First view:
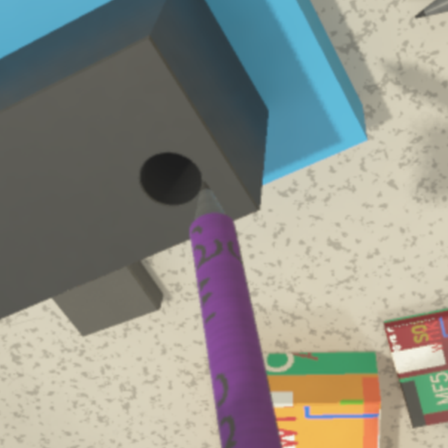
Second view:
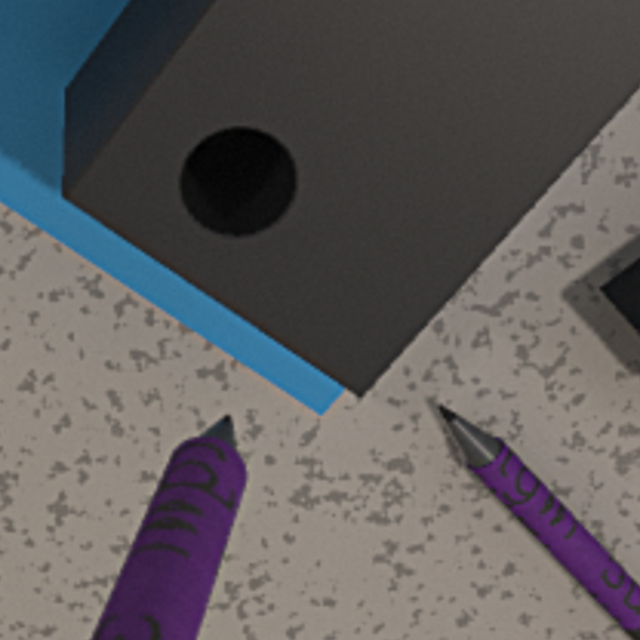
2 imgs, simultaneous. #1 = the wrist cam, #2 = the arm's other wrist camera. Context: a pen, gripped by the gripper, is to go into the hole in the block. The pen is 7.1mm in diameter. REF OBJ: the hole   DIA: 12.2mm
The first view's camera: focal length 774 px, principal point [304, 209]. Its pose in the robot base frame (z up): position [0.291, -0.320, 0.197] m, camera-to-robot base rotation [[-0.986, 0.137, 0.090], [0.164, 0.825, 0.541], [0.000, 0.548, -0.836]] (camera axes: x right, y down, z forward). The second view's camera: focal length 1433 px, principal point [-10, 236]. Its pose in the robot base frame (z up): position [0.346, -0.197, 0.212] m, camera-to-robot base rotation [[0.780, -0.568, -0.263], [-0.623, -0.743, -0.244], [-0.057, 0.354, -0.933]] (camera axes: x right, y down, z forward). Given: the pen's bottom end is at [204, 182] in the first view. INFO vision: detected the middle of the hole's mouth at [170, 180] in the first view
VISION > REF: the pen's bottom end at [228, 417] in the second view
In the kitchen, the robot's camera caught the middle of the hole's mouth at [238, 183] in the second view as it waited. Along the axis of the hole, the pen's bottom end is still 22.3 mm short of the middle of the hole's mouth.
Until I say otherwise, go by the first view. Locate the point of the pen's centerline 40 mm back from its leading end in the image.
[240, 383]
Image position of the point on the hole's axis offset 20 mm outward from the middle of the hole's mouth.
[154, 239]
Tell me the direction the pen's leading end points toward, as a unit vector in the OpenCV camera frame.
[-0.21, -0.65, 0.73]
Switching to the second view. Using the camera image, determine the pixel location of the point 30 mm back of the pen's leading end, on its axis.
[165, 583]
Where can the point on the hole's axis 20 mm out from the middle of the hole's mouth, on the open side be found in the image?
[260, 252]
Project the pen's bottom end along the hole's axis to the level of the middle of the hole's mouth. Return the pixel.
[208, 322]
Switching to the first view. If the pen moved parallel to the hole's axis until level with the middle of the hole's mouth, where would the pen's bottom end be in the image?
[217, 120]
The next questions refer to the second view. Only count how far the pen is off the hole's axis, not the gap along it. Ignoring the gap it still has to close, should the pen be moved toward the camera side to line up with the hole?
Yes
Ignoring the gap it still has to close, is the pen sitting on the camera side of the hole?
No
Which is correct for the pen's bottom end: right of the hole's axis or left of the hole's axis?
Left
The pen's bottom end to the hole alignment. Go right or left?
Right
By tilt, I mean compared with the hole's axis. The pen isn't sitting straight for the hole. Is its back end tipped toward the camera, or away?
Toward
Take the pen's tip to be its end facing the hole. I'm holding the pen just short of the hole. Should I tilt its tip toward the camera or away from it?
Toward the camera.
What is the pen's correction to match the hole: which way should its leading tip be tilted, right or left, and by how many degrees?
Left, 13.6 degrees
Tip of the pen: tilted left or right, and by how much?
Right by 13.6°
